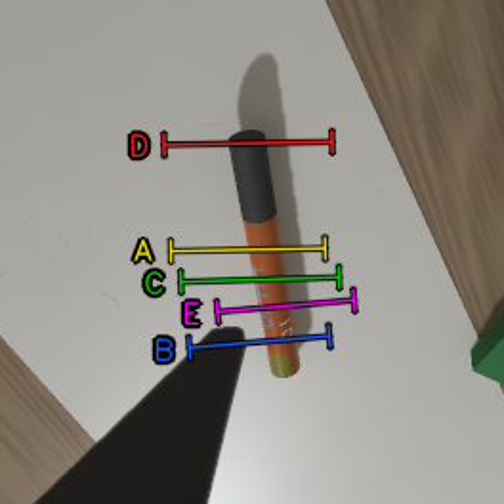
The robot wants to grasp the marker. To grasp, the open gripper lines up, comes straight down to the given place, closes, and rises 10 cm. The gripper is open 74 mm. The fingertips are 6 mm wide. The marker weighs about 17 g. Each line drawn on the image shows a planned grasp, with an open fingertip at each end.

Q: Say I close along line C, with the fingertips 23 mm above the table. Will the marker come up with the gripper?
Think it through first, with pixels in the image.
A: Open fingertips: (181, 281) and (339, 277)
Way in: clear.
Between the pads: nothing. They close 7 mm short of it.
Answer: No.
